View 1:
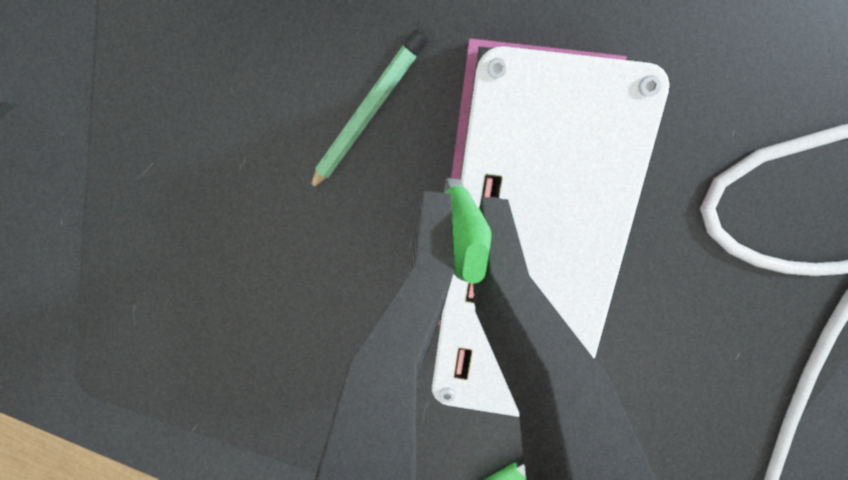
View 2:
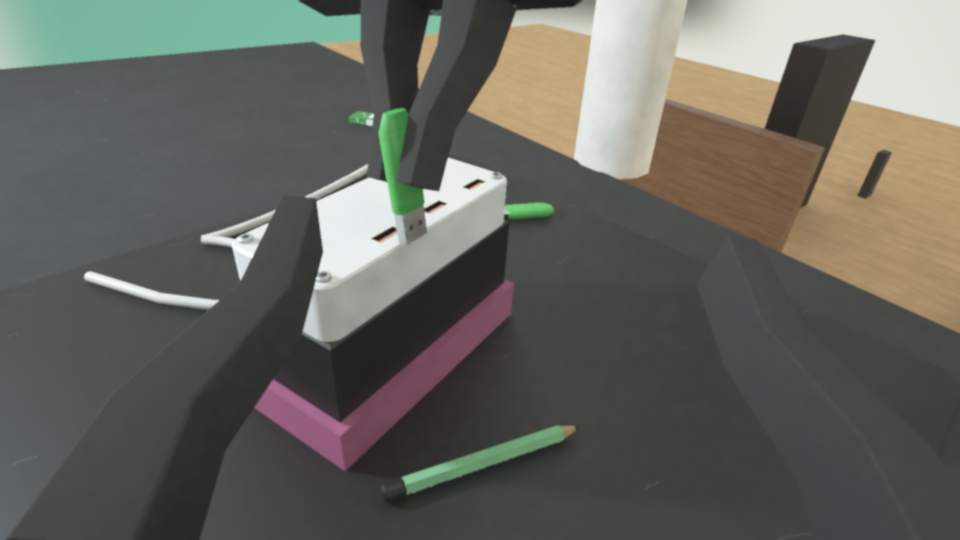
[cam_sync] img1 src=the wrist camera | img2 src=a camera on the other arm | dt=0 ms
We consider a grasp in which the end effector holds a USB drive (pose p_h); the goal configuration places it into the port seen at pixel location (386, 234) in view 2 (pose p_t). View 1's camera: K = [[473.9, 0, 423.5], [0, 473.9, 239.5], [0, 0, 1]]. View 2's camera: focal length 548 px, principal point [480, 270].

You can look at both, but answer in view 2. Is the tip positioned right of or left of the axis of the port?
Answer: right
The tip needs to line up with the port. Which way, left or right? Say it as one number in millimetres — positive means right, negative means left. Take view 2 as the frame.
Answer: -10
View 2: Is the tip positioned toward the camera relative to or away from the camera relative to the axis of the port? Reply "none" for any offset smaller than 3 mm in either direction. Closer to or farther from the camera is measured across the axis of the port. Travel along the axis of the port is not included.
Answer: toward
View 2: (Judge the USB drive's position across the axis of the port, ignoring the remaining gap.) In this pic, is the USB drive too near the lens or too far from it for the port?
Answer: Too near
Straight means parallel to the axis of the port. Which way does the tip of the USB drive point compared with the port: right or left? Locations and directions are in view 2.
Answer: Right
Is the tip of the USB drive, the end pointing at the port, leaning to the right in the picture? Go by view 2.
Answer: Yes
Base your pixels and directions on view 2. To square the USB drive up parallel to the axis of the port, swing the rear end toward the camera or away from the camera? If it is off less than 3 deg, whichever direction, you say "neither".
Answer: toward
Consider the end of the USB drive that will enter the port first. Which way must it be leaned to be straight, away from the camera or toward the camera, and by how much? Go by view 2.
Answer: Away from the camera, 7°
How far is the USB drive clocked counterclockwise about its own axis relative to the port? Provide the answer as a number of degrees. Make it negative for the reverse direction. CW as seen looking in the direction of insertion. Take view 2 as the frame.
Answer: 0
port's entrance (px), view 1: [490, 195]
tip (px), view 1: [450, 198]
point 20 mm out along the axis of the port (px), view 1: [492, 215]
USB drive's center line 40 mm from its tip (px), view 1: [470, 250]
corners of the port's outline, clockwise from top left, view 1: [485, 174], [502, 176], [495, 216], [479, 214]
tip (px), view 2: [413, 238]
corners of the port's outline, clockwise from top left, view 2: [370, 238], [392, 226], [402, 230], [380, 242]
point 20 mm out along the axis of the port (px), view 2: [384, 186]
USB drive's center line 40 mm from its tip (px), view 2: [397, 131]
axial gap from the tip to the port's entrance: 2 mm
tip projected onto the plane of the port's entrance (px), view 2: [413, 241]
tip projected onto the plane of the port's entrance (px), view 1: [451, 197]
